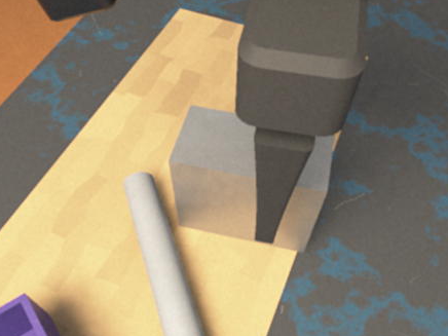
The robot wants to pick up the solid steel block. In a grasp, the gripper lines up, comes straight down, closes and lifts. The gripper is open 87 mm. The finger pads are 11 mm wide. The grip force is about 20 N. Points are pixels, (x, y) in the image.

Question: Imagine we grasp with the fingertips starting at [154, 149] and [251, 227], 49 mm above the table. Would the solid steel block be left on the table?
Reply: Yes.
